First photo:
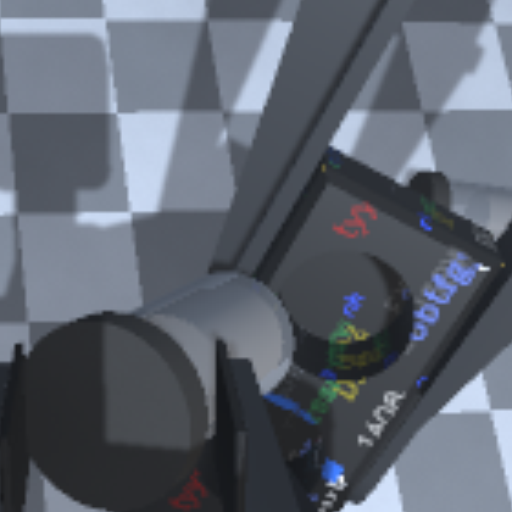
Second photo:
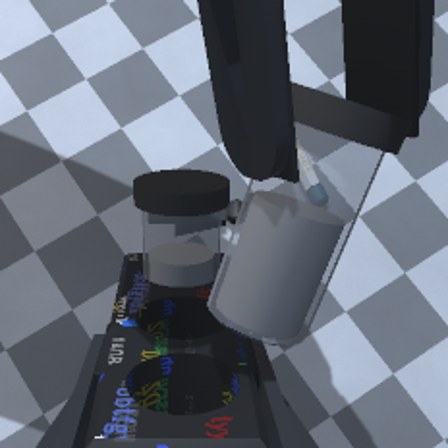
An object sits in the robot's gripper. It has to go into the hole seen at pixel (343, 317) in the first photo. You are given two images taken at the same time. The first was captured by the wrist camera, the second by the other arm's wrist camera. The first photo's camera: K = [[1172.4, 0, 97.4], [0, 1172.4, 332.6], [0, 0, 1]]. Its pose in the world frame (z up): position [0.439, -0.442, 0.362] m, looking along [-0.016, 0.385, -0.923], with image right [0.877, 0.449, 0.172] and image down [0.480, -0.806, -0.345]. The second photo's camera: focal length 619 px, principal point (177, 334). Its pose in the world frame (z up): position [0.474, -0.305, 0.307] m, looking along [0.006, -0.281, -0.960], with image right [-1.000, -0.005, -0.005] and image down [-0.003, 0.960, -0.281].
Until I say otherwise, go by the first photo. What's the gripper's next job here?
Tilt the object's back end 17.3 degrees to the right and 2.7 degrees further from the camera, pivoting on its leading end. Shift the object 19.6 mm to the right and 3.2 mm nearer to the camera. Then slide it straight in.
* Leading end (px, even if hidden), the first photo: (232, 335)
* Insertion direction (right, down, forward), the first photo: [0.20, -0.33, 0.92]
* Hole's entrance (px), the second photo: (182, 381)
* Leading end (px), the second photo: (255, 323)
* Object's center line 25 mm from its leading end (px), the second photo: (293, 222)
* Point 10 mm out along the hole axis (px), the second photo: (183, 343)
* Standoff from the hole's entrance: 9.7 mm
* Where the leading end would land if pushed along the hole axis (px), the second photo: (252, 358)
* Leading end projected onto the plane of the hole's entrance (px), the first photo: (237, 318)
